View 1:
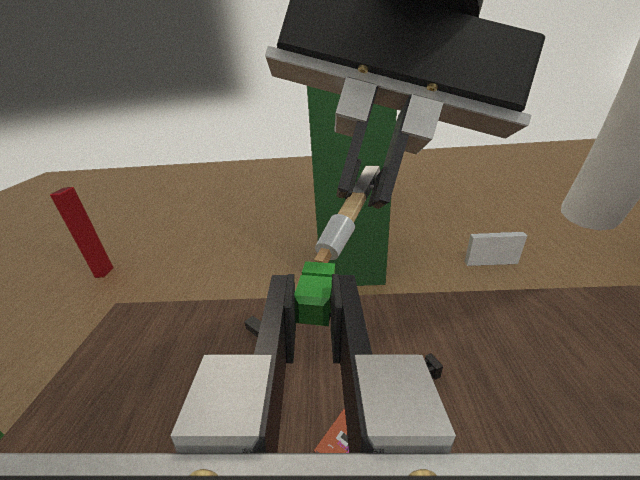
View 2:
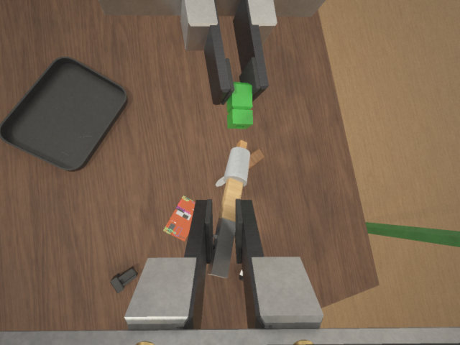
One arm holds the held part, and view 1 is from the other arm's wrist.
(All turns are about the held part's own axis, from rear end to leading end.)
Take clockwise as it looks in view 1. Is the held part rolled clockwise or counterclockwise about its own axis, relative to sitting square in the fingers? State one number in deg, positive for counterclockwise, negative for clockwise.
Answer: 26
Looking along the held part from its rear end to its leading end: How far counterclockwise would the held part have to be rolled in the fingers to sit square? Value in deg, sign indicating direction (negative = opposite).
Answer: 26
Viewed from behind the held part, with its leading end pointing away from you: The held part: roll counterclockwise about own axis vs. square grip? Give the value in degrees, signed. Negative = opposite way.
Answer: -26
